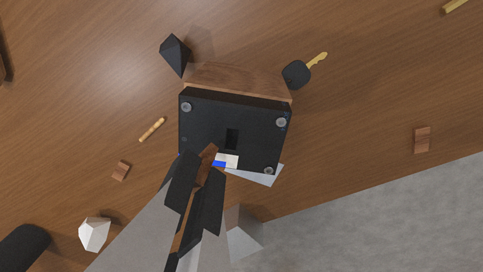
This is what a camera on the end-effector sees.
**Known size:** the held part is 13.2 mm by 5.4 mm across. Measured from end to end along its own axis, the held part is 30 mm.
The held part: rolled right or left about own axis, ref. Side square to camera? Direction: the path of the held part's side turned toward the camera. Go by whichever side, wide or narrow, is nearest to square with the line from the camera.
right
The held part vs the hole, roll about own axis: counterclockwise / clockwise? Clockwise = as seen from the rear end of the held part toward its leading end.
clockwise
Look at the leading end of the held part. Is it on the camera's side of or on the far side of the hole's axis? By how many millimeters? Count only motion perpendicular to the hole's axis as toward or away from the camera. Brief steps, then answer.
Leading end at [208, 151], hole at [231, 140]
Gap along the axis ≈ 11.2 mm
Pushed straight in, it lands at [212, 141]
Its miss has a component of 6.4 px away from the camera
Scale that way ≈ 1.4 px/mm
Offset = 6.4 / 1.4 = 4.6 mm
Answer: 4.6 mm to the far side
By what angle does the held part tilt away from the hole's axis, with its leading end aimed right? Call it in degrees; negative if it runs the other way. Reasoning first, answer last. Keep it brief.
Leading end at [208, 151]
20 mm back along its center line: [197, 175]
If it were straight, that would be at [200, 173]
The difference has a component of 2.7 px left
At about 2.06 px/mm, that's 2.7 / 2.06 = 1.3 mm
Its rear end leans asin(1.3 / 20) = 4° that way, so its leading end points right
Answer: 4
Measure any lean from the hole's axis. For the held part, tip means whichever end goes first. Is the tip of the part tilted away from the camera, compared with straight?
No
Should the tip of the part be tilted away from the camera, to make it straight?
Yes
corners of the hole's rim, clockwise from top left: [227, 128], [238, 130], [235, 150], [224, 149]
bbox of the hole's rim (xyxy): [224, 128, 238, 150]
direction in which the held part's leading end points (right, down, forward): [0.15, -0.53, 0.83]
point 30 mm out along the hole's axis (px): [225, 170]
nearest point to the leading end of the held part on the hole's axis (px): [229, 150]
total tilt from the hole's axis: 6 deg
